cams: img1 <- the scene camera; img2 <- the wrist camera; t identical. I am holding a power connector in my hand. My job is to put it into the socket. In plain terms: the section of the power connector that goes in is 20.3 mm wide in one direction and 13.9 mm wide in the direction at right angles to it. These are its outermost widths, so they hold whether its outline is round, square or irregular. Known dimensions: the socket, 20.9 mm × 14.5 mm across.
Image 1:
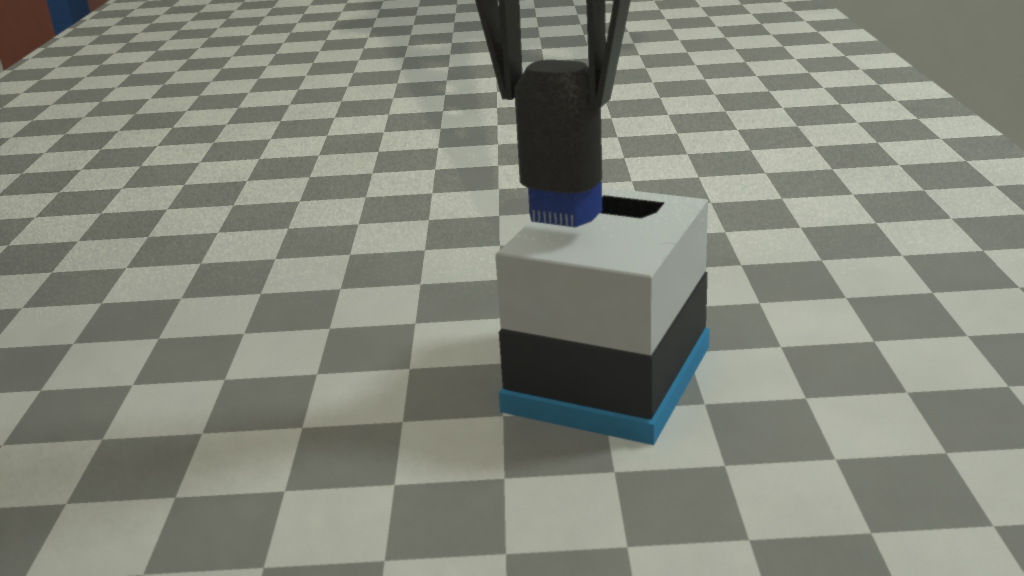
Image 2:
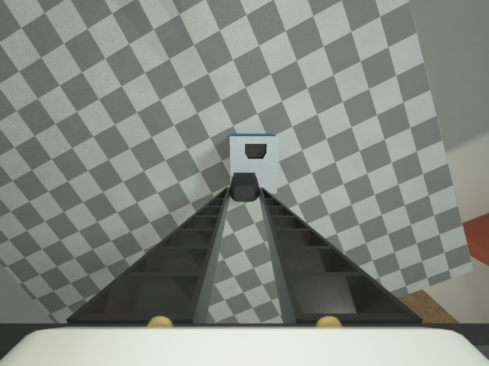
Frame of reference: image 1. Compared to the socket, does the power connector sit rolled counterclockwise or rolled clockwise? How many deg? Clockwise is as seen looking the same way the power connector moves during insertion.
0°
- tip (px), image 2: [244, 179]
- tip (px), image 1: [562, 215]
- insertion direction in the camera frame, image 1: [0.06, 0.89, 0.46]
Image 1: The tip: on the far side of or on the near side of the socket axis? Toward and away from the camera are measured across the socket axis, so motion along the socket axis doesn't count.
near side
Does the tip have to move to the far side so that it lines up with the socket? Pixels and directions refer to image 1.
yes
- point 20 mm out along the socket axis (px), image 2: [256, 153]
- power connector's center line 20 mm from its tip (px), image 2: [244, 184]
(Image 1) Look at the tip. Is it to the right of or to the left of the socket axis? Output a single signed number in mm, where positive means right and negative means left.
-19.9
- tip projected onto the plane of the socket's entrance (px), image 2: [244, 177]
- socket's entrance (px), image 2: [255, 151]
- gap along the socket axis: 6.6 mm
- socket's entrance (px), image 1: [626, 207]
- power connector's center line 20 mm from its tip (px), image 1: [559, 152]
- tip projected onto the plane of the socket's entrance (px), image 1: [562, 235]
